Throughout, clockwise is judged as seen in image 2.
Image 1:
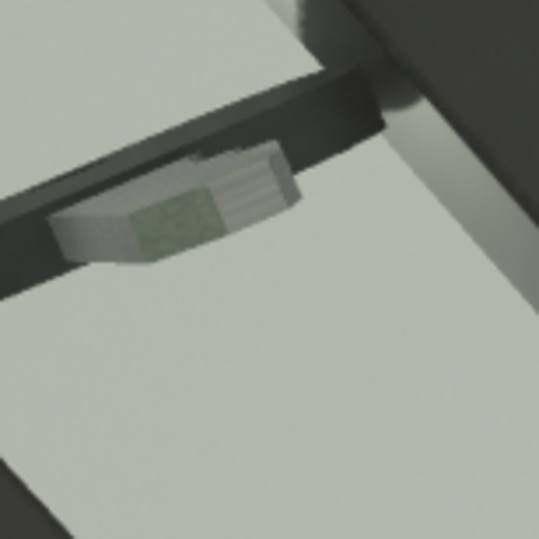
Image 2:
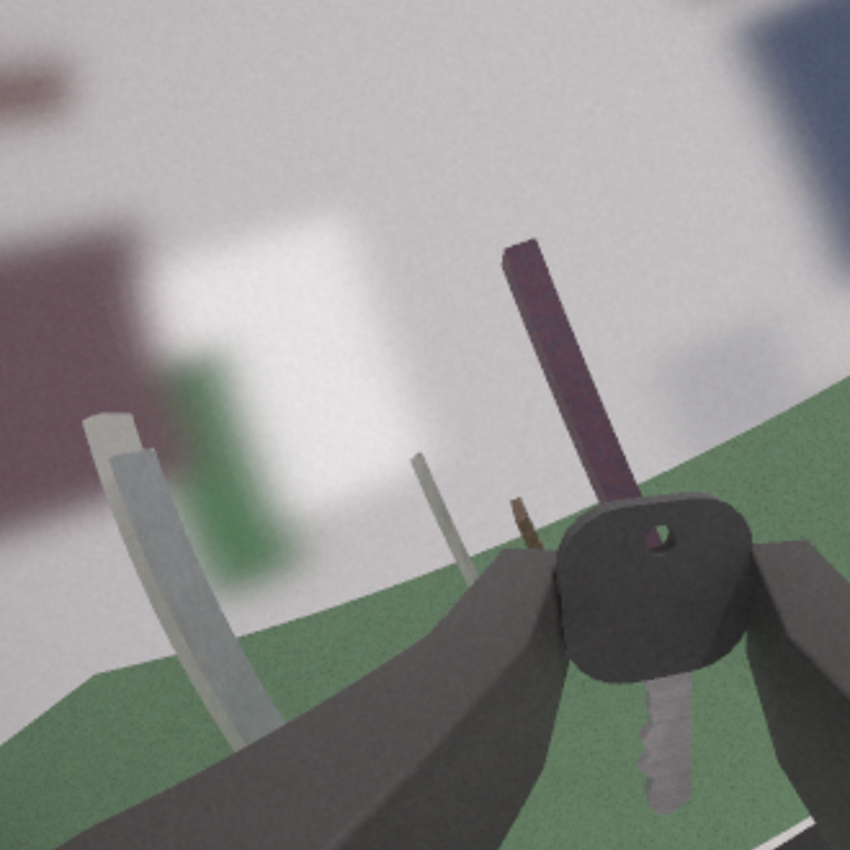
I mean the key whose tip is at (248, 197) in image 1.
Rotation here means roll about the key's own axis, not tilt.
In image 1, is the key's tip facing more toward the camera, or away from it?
Toward
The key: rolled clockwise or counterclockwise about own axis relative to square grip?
Counterclockwise
